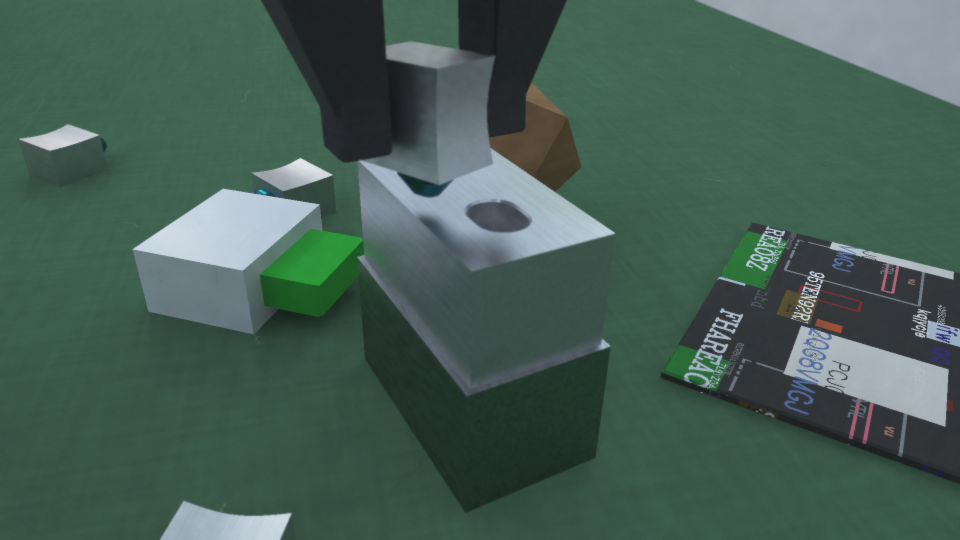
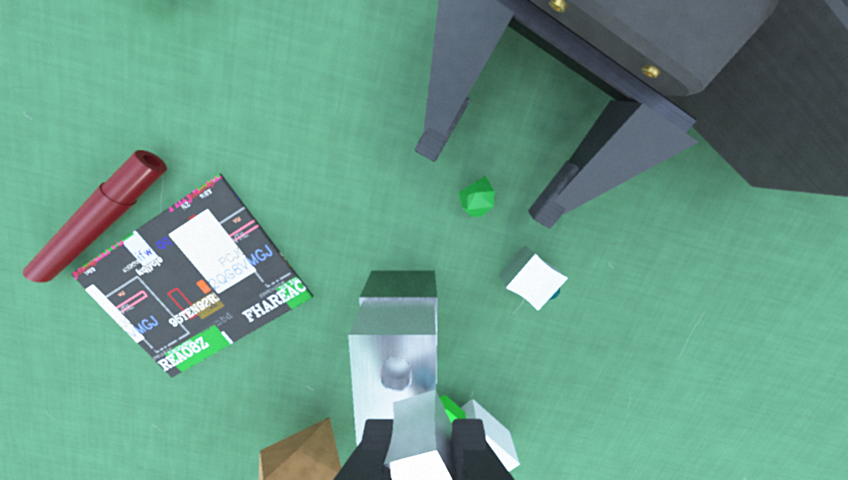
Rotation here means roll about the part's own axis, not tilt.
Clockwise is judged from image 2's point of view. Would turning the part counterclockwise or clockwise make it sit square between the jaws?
clockwise
